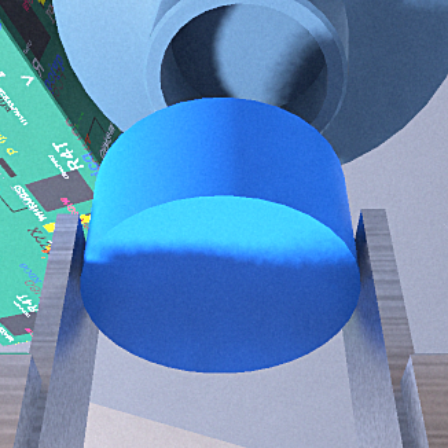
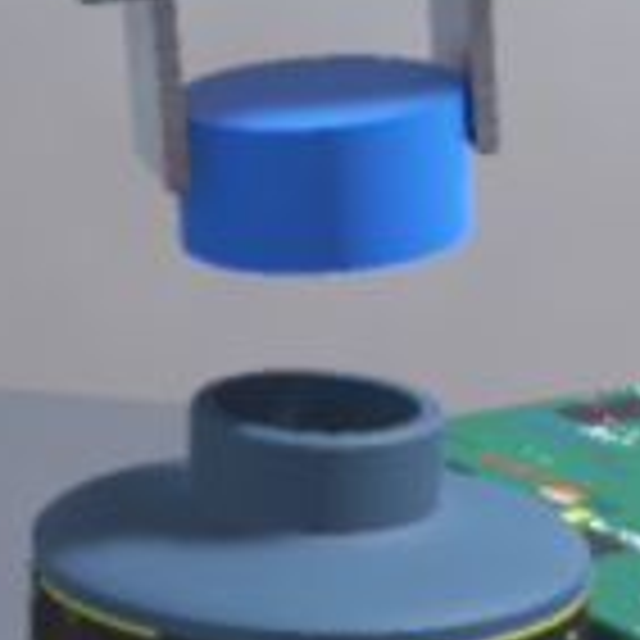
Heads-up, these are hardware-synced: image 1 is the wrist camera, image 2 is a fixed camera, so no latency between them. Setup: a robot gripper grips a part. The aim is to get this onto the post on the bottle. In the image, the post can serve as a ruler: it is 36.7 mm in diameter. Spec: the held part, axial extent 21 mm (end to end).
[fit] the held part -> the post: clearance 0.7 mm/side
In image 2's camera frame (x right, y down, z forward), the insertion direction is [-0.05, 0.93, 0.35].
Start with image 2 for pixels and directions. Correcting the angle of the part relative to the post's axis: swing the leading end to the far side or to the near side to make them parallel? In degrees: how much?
1 degree to the near side
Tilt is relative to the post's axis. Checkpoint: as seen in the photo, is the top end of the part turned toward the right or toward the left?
left
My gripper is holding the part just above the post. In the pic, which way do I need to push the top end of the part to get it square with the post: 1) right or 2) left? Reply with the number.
1
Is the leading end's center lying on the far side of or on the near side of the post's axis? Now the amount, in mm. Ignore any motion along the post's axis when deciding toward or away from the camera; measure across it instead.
7.2 mm to the far side
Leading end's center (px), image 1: (218, 202)
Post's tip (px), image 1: (242, 84)
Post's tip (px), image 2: (317, 403)
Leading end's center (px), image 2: (325, 233)
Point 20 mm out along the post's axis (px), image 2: (323, 268)
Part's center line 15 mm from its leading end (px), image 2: (317, 131)
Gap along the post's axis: 23.2 mm
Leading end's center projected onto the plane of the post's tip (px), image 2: (317, 389)
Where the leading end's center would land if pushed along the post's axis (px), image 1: (232, 117)
